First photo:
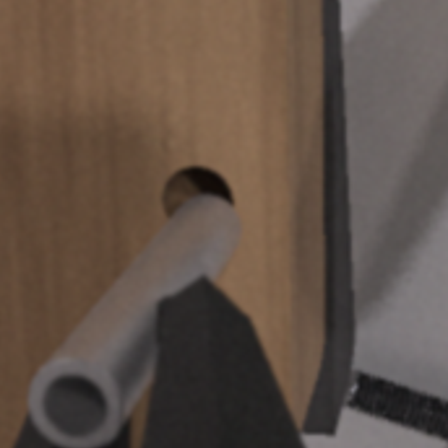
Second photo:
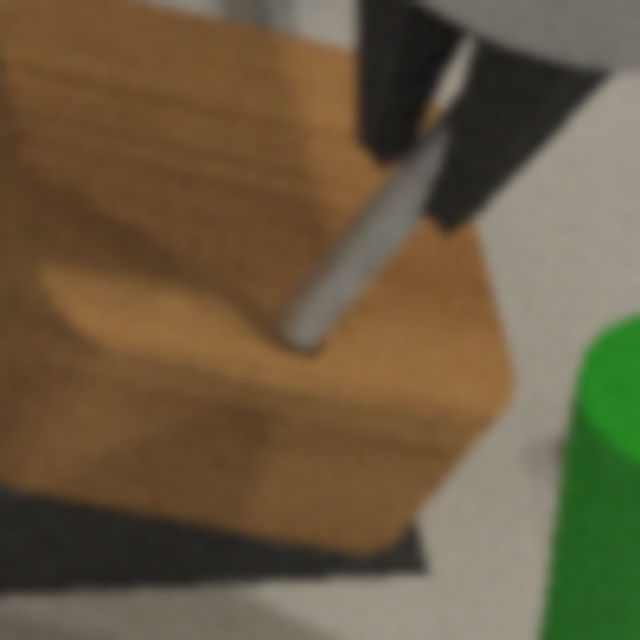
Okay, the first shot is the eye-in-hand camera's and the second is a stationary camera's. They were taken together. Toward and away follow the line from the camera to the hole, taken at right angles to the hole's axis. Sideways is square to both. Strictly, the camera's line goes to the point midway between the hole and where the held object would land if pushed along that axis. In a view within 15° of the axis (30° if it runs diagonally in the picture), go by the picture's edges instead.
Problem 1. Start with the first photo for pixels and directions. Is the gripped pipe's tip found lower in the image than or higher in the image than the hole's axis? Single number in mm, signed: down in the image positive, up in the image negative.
+2
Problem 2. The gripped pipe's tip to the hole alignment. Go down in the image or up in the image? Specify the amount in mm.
2 mm up
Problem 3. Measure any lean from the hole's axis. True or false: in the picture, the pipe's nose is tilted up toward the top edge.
False
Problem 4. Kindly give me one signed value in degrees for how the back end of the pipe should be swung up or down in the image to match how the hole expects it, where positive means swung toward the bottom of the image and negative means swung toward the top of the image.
+2.2°
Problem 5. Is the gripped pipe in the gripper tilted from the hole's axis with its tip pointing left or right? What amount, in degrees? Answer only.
0.5° right
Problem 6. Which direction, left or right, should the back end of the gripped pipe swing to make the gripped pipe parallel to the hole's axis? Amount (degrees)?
0.5° right
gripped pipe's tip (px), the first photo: (207, 228)
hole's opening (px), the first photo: (197, 200)
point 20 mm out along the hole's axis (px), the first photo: (154, 264)
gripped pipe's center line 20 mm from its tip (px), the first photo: (162, 289)
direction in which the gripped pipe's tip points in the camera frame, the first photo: [0.23, -0.24, 0.94]
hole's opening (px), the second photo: (300, 334)
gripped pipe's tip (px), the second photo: (297, 327)
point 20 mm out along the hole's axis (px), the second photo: (373, 239)
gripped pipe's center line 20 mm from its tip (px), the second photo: (377, 231)
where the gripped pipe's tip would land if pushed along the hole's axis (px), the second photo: (287, 340)
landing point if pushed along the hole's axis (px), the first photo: (212, 220)
